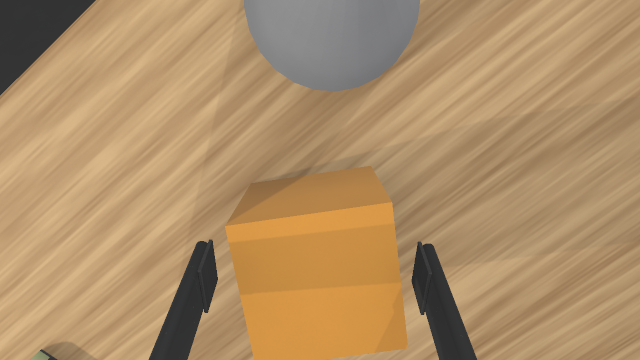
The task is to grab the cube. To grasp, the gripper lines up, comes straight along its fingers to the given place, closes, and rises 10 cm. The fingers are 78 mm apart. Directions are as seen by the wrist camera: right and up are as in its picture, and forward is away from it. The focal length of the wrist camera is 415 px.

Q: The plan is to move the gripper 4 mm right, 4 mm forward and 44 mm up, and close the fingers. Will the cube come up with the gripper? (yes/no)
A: no

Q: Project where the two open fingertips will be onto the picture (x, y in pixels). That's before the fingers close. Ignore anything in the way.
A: (229, 147) and (423, 149)

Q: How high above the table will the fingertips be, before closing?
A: 40 mm
